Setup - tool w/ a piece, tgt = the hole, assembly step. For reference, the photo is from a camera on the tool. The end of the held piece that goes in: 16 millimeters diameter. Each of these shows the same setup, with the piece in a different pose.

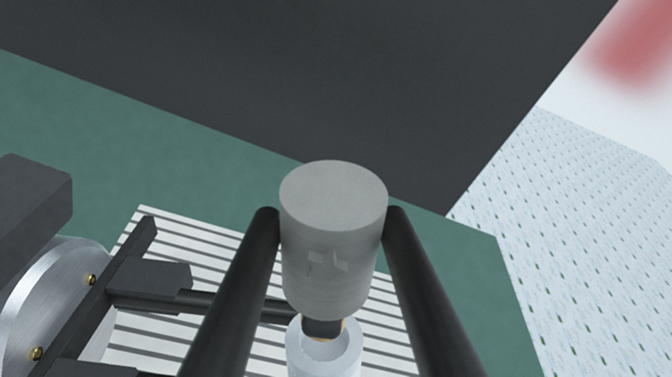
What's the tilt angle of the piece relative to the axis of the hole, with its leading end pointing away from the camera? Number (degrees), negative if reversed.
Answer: +3
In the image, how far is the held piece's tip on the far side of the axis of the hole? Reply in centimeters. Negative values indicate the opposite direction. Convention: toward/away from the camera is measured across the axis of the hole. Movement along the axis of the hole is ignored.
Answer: -0.03

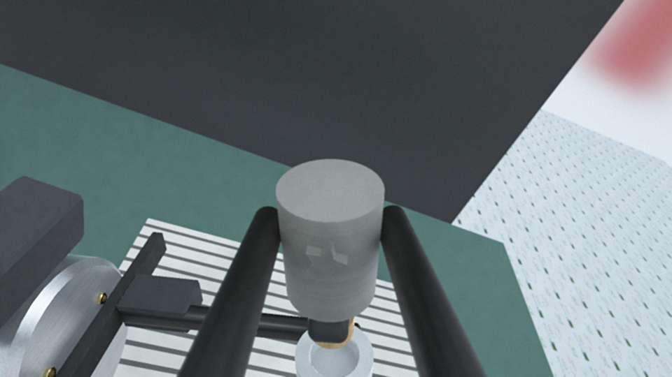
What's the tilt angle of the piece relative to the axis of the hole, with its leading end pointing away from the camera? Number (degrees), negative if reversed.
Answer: 0
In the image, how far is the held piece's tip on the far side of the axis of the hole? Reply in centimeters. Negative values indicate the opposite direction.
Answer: -0.02

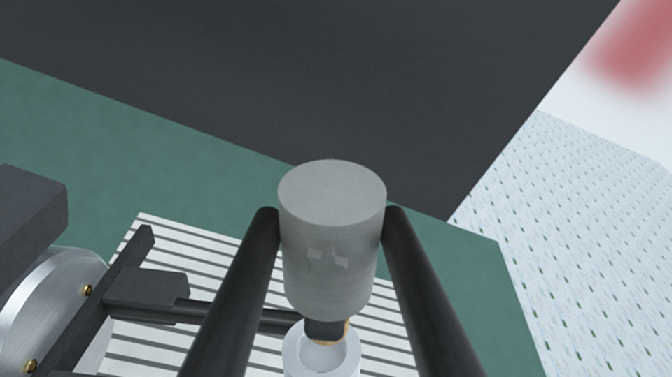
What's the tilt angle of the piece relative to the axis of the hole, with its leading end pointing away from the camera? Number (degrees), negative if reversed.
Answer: +1
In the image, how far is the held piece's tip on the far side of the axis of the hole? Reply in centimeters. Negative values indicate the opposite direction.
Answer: +0.11

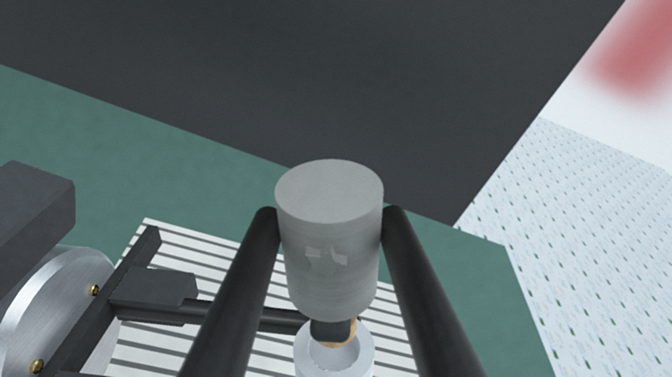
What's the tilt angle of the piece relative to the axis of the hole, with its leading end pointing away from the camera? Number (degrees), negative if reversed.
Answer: +1
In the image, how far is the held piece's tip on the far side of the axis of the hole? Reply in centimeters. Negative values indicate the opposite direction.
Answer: +0.17

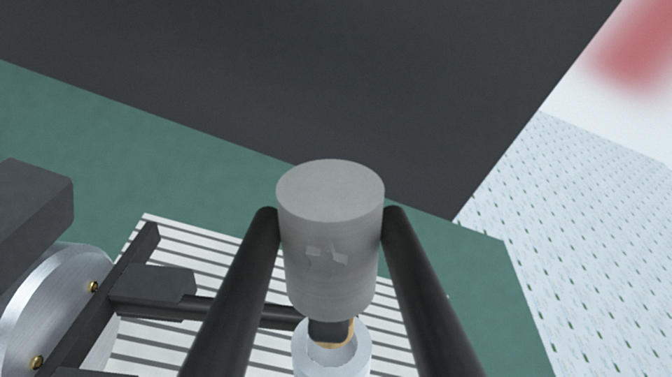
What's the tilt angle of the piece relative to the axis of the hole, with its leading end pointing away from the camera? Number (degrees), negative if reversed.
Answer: 0
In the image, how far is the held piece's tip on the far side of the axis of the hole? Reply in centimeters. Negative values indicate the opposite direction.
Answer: 0.00

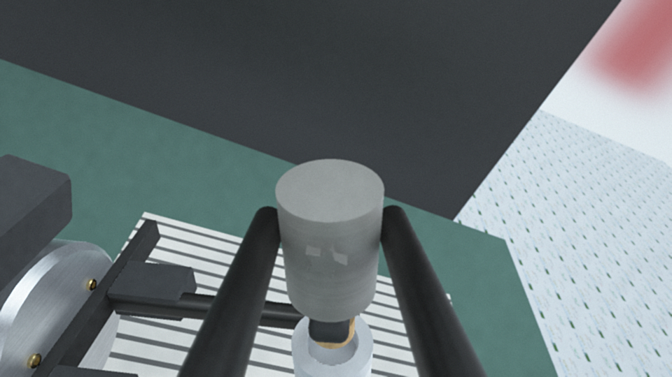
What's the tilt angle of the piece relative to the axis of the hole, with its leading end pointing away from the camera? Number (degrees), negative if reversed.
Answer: 0
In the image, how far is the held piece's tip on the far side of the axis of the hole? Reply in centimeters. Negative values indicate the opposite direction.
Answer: +0.04
